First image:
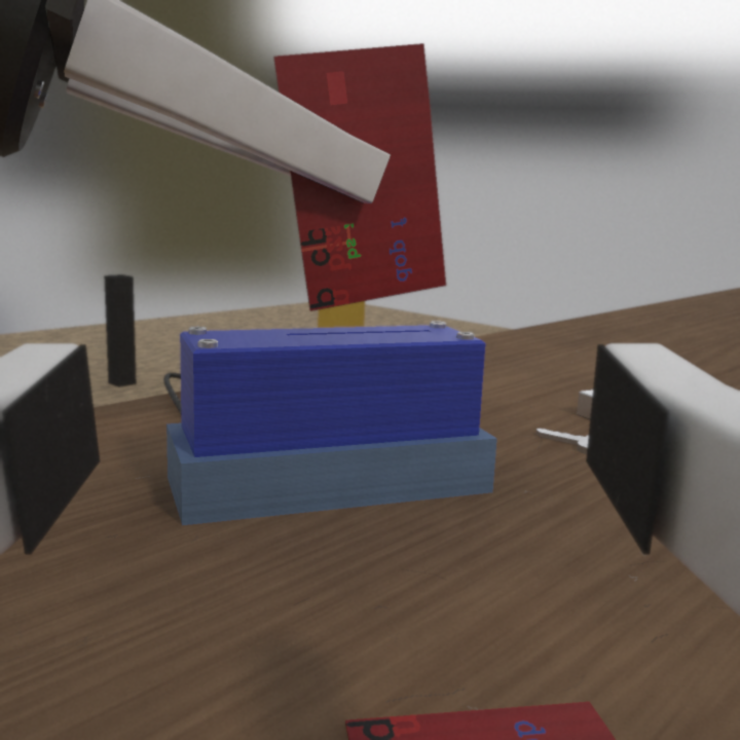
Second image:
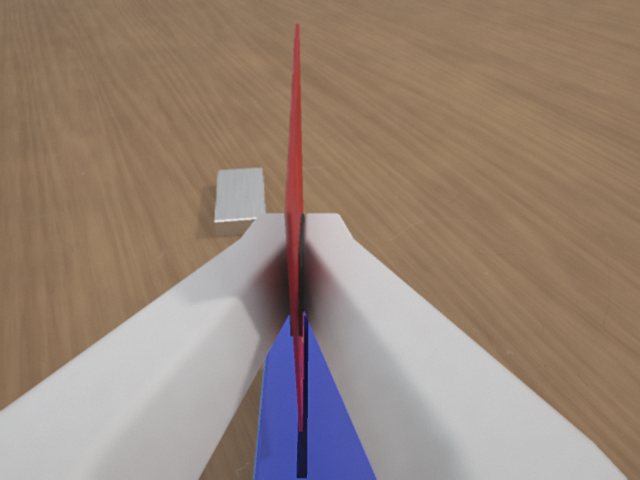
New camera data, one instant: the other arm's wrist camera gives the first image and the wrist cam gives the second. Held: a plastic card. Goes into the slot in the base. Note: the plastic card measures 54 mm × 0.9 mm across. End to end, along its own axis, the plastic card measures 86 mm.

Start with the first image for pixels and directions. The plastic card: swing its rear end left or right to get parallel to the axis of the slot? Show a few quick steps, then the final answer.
Tip at (379, 298)
50 mm back along its center line: (363, 158)
If it were straight, that would be at (385, 157)
The difference has a component of 21.9 px left
At about 2.83 px/mm, that's 21.9 / 2.83 = 7.7 mm
Its rear end leans asin(7.7 / 50) = 9° that way, so its tip points right
Answer: right

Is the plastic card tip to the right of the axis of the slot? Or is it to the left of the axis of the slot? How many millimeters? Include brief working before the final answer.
Tip at (379, 298), slot at (360, 332)
Gap along the axis ≈ 12.6 mm
Pushed straight in, it lands at (378, 331)
Its miss has a component of 18.0 px right
Scale that way ≈ 2.7 px/mm
Offset = 18.0 / 2.7 = 6.7 mm
Answer: right, 6.7 mm

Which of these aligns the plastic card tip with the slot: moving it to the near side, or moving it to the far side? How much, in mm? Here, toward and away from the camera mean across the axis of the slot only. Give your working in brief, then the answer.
The first image: tip at (379, 298), slot at (360, 332)
The second image: tip at (302, 340), slot at (303, 384)
Let g be the gap along the axis, d the offset away from the first image's camera, and s the offset to the right in the first image
s ≈ 6.7 mm
In the first image it looks 12.9 mm out along the axis: 0.98 g + 0.18 d = 12.9
In the second image it looks 0.0 mm across the axis (right is positive): -0.92 d + 0.38 s = 0.0
Solving: g = 12.7 mm, d = 2.8 mm
Answer: near side, 2.8 mm

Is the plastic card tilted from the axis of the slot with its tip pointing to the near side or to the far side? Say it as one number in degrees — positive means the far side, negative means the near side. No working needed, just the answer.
3
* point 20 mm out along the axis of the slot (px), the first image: (362, 278)
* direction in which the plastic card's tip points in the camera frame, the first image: [0.12, 0.95, 0.28]
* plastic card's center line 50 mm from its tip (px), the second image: (298, 235)
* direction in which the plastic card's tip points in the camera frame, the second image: [0.00, 0.66, 0.75]
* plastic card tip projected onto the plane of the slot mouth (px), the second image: (302, 364)
